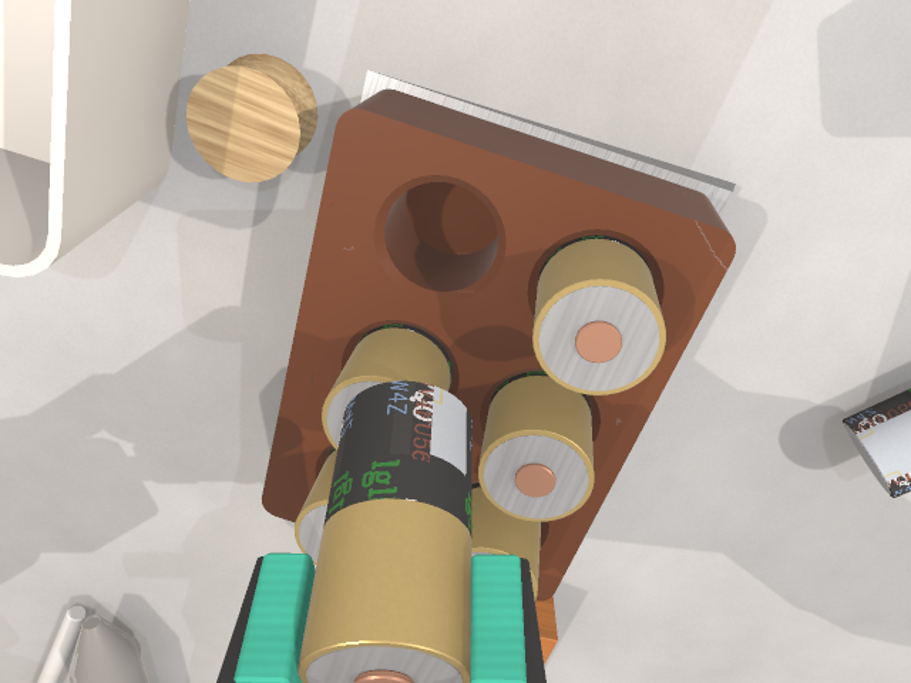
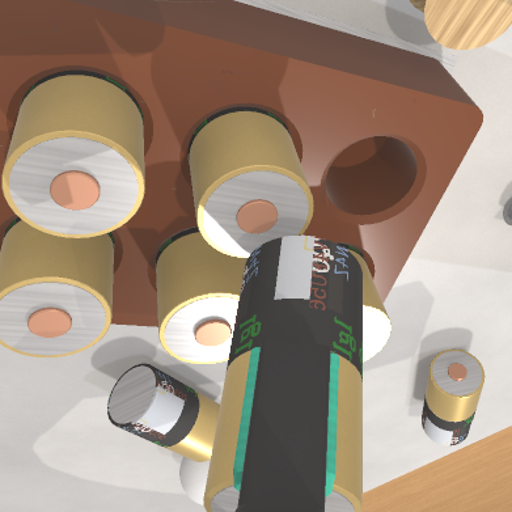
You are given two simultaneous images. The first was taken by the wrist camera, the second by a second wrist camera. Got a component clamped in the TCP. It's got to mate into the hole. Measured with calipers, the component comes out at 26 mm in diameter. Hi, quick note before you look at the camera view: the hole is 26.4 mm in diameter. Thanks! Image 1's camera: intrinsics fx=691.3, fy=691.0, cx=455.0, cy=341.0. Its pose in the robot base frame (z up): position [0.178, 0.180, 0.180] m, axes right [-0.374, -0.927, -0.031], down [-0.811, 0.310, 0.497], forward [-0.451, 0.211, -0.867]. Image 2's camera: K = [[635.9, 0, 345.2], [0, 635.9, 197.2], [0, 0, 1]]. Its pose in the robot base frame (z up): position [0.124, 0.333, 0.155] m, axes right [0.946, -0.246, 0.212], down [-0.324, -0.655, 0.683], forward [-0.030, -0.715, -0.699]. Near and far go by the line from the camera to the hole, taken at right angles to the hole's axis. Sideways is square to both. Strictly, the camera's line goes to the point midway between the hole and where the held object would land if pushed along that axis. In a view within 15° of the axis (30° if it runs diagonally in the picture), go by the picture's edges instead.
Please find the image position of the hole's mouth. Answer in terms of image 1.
(439, 241)
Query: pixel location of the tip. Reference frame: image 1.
(408, 423)
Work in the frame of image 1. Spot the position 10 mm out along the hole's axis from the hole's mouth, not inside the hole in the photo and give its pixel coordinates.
(431, 257)
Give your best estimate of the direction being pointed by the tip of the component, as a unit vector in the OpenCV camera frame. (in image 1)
[0.02, -0.68, 0.73]
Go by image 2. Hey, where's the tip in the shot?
(303, 274)
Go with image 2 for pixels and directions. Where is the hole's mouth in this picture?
(374, 181)
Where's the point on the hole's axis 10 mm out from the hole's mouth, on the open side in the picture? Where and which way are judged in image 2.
(385, 203)
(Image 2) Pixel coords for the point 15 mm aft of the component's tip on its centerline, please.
(298, 331)
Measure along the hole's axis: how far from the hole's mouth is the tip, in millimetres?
33.8 mm
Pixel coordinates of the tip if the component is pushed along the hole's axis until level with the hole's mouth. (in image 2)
(277, 185)
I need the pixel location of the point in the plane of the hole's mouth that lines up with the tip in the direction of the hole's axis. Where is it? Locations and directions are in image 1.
(436, 345)
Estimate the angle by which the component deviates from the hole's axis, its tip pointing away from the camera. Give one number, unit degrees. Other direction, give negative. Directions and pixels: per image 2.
-1
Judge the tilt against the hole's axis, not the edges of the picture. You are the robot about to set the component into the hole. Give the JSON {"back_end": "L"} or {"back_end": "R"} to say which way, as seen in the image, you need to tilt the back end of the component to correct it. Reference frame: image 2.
{"back_end": "R"}
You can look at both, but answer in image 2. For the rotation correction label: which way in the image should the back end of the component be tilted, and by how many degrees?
Right, 17°
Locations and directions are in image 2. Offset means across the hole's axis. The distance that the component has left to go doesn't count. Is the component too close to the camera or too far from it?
Too close
